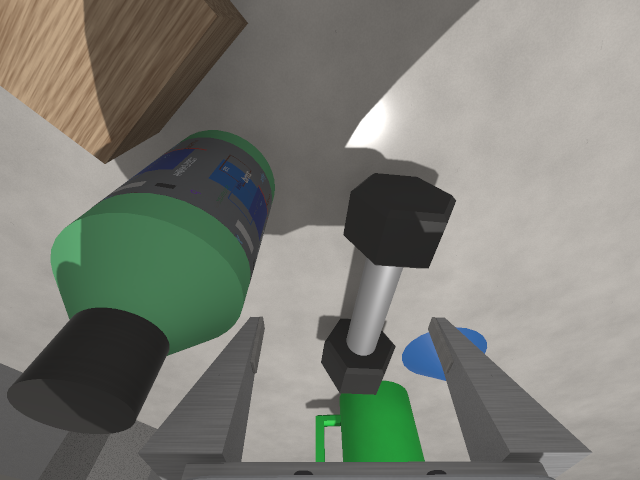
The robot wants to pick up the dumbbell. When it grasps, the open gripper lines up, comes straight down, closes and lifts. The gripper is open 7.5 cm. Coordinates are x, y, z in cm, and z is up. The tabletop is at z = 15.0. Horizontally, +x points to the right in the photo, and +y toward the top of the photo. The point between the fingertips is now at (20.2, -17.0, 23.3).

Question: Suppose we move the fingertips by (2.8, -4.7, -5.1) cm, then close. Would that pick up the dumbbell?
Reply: No.

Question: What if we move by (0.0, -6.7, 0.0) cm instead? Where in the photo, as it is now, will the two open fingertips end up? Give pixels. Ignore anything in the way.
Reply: (276, 396) and (404, 396)

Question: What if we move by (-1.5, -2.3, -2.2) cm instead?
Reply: (247, 317) and (381, 317)

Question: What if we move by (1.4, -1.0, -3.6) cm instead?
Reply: (300, 283) and (430, 284)

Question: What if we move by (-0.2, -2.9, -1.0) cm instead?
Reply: (268, 342) and (407, 342)

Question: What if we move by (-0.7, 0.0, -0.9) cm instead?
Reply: (252, 306) and (409, 307)

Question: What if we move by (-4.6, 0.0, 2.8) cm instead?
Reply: (129, 383) and (331, 383)

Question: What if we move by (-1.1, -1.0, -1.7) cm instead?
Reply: (249, 308) and (393, 309)

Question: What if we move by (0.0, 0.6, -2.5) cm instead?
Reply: (270, 275) and (416, 275)
